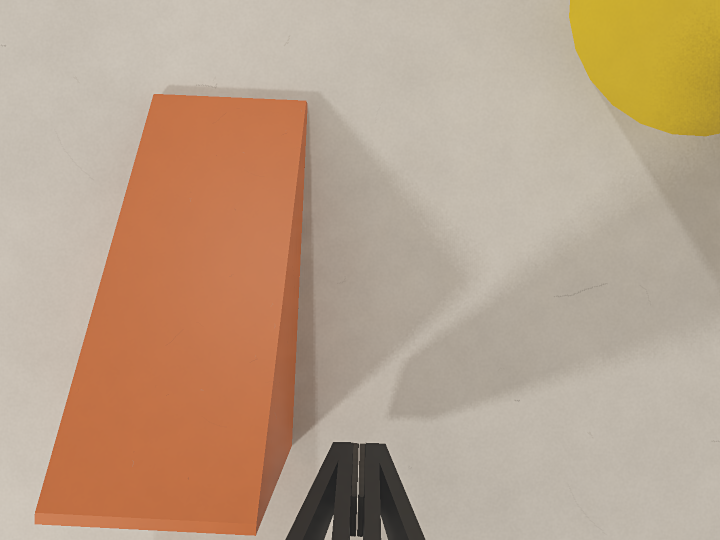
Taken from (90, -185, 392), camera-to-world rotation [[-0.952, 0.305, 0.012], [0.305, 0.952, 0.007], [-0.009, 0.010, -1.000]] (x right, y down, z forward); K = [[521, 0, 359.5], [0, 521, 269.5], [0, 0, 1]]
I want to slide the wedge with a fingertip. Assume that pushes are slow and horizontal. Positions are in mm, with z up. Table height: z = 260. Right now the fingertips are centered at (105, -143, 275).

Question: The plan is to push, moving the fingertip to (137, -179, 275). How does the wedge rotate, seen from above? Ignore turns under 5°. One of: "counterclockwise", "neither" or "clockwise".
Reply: clockwise

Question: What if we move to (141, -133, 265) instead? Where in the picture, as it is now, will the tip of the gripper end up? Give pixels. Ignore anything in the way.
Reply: (233, 528)
